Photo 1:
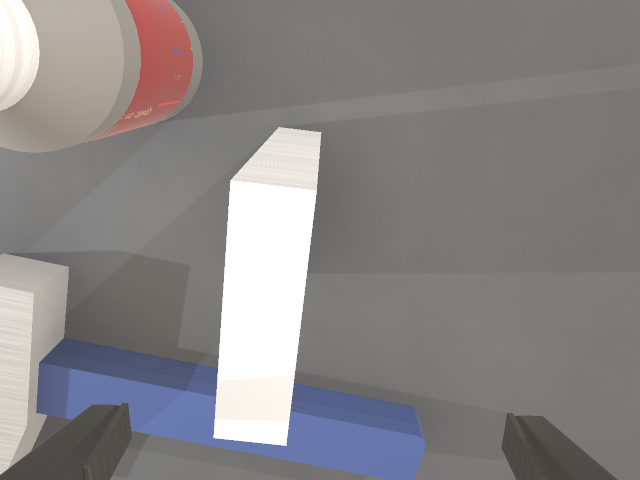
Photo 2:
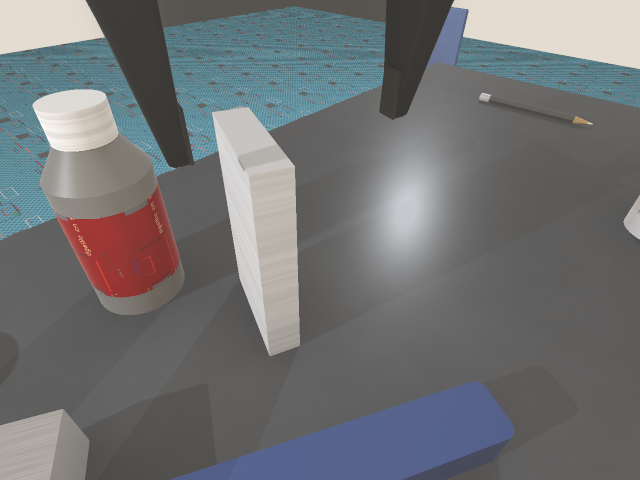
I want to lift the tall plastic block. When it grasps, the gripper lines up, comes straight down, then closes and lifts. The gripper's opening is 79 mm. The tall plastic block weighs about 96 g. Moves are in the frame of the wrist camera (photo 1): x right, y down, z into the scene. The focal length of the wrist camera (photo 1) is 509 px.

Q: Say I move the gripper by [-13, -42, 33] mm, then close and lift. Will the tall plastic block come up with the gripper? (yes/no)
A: yes

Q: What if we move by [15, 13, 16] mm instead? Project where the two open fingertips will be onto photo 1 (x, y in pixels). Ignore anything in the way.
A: [216, 452] and [542, 461]
